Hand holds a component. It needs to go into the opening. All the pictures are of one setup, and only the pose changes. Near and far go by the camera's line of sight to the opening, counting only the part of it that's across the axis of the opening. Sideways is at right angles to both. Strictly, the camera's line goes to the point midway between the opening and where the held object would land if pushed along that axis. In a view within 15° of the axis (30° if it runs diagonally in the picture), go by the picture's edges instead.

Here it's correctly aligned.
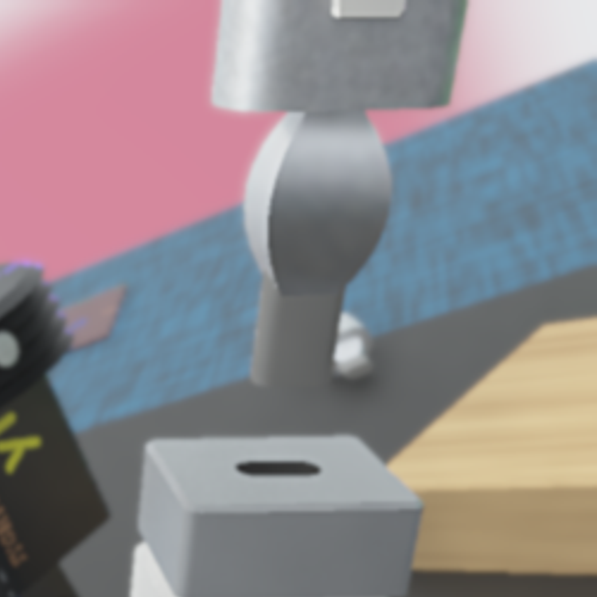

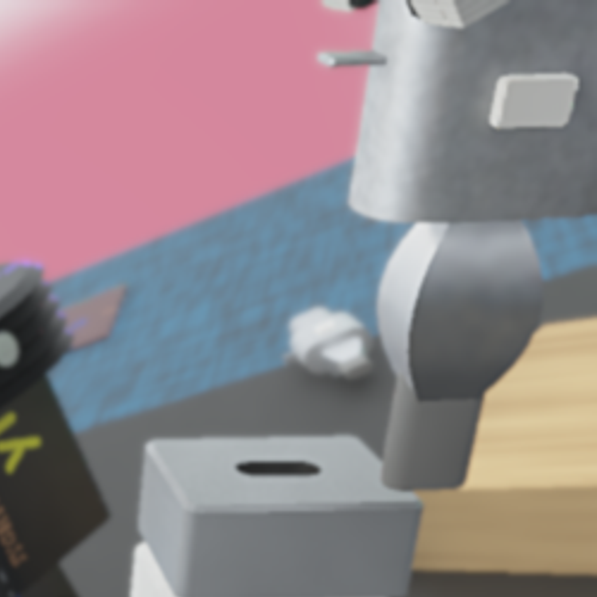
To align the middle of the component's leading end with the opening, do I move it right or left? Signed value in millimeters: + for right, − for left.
-9
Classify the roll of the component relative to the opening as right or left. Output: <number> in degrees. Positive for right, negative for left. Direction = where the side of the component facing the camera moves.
0.1
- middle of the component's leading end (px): [422, 482]
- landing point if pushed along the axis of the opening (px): [417, 508]

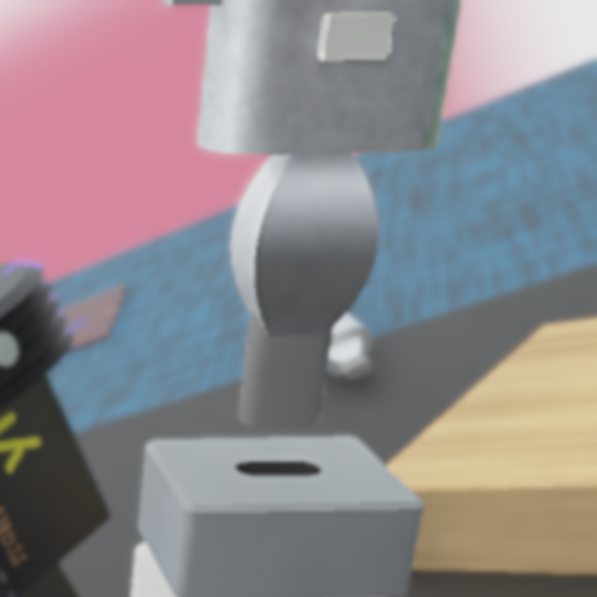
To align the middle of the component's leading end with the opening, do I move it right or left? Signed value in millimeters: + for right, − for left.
0
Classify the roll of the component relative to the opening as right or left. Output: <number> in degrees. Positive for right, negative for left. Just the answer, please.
0.5
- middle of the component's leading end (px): [278, 421]
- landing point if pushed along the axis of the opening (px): [270, 478]

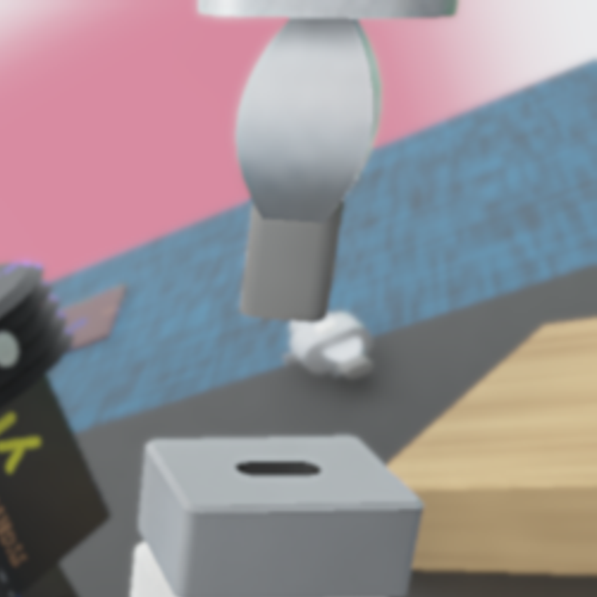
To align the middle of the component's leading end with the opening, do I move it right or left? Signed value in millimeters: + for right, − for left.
1
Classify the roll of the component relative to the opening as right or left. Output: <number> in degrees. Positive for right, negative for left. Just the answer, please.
-26.9
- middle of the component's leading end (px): [282, 315]
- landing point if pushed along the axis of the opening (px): [259, 485]

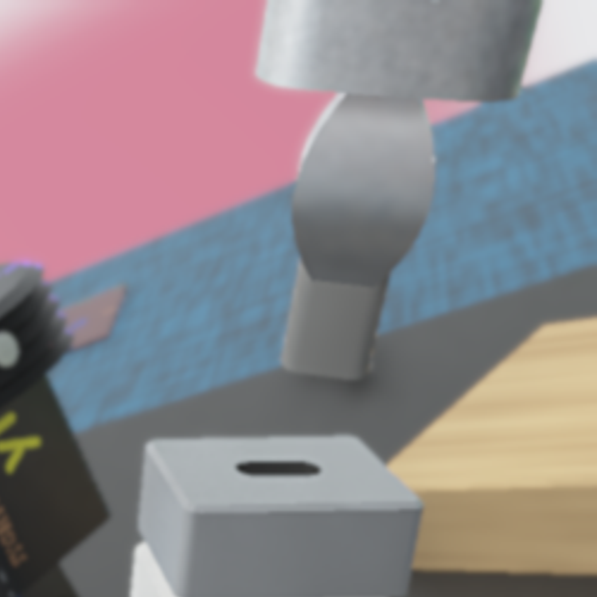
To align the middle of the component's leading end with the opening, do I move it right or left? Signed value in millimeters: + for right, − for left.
-2
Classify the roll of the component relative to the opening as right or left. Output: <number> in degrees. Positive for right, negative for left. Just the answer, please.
-20.5
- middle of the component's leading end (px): [323, 369]
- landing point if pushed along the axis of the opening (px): [305, 488]

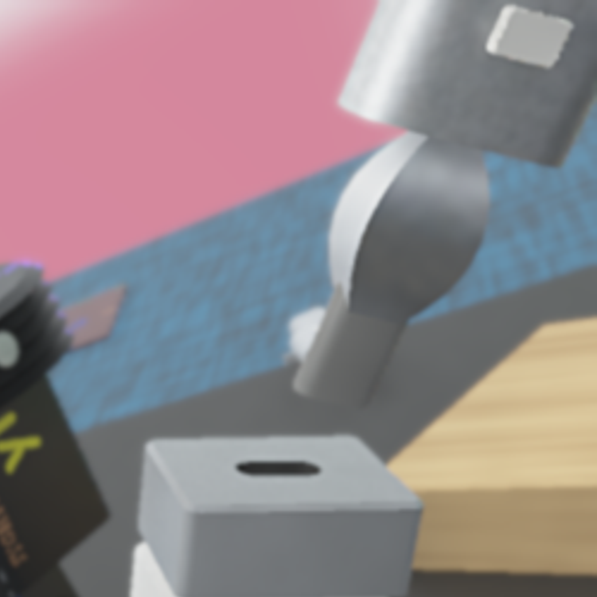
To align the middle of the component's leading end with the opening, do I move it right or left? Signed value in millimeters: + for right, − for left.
-3
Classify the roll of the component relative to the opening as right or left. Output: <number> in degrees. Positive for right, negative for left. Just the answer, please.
0.0
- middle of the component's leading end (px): [329, 397]
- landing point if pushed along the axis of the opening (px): [318, 467]
